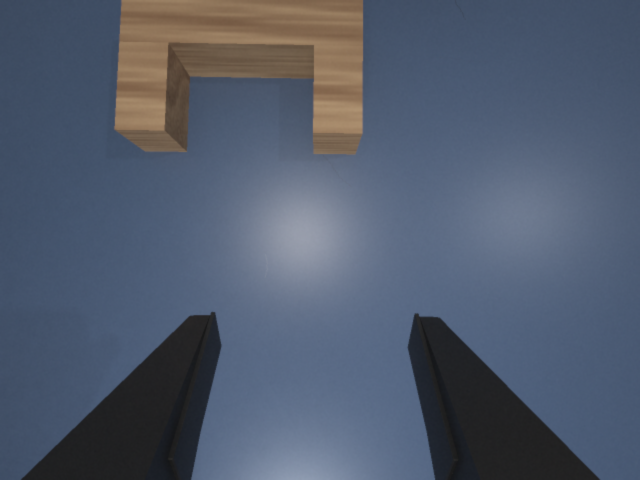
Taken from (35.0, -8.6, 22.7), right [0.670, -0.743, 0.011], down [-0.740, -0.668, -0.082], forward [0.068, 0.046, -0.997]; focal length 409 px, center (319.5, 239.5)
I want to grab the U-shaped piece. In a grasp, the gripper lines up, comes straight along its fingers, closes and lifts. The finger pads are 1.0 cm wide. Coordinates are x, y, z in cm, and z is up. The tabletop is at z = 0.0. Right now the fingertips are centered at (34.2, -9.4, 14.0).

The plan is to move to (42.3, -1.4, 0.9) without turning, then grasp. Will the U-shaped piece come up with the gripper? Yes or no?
No

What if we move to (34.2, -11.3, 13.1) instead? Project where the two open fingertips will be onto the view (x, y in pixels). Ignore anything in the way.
(288, 380) and (463, 381)
